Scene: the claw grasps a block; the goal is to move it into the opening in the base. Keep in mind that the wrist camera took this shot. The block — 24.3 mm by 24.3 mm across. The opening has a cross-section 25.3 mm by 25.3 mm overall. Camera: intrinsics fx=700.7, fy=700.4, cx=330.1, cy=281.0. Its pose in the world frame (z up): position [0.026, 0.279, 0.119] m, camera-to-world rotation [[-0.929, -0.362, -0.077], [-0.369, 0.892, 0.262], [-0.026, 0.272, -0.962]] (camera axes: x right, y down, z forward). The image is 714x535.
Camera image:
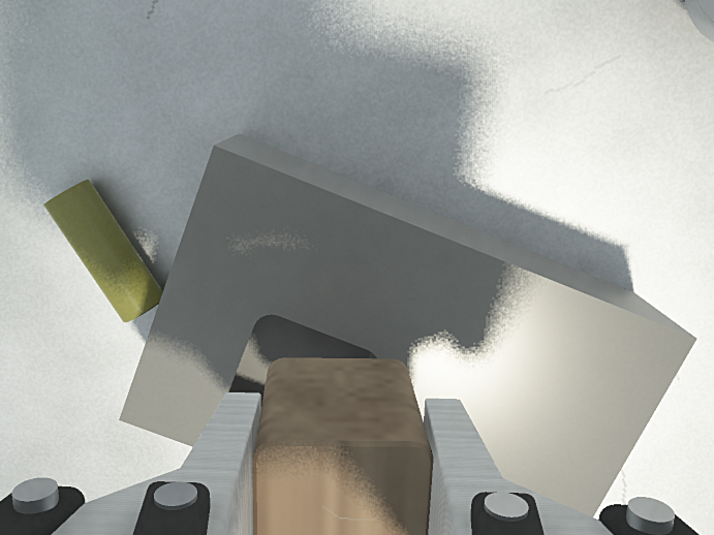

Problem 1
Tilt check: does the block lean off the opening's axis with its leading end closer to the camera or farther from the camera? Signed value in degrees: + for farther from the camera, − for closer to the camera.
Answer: -1.4

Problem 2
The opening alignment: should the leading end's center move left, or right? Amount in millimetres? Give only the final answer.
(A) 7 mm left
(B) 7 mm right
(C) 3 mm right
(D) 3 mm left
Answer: A

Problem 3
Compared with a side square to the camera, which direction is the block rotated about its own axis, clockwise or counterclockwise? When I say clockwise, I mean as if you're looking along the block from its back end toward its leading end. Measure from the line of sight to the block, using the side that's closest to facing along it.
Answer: clockwise

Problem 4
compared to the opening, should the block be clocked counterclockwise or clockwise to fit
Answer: clockwise

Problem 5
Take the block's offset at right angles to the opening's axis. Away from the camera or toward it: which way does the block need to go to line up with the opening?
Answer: away

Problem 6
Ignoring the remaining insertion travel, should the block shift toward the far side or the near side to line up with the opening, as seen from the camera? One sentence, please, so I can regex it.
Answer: It should shift toward the far side.

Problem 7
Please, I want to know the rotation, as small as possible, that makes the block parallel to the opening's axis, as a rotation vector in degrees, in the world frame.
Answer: [1, 3, 0]

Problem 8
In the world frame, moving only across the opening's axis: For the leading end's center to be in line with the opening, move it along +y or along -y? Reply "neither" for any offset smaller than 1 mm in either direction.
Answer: +y

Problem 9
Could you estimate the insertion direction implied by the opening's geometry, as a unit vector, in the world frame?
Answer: [0.00, 0.00, -1.00]

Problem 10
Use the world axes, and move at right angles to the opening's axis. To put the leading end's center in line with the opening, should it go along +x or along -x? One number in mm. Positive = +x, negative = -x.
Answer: 7

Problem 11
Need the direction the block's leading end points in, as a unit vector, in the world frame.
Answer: [0.05, -0.01, -1.00]

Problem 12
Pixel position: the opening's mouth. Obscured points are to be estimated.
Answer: (299,389)

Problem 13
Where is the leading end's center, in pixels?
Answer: (336,420)

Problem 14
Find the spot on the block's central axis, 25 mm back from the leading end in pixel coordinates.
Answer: (341,507)

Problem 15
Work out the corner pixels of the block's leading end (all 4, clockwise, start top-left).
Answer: (270,359), (406,360), (399,478), (270,477)

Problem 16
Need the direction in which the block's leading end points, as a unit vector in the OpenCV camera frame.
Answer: [-0.02, -0.30, 0.95]

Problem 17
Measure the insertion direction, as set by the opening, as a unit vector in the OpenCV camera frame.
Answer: [0.03, -0.27, 0.96]

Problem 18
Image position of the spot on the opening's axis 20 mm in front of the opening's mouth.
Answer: (291,440)

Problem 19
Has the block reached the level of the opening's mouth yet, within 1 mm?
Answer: no

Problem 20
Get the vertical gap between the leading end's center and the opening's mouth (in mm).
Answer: 13 mm

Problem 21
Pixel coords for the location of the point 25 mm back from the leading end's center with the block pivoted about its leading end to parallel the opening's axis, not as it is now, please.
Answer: (333,502)

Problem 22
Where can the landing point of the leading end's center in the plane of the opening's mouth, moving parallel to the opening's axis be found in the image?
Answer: (338,389)
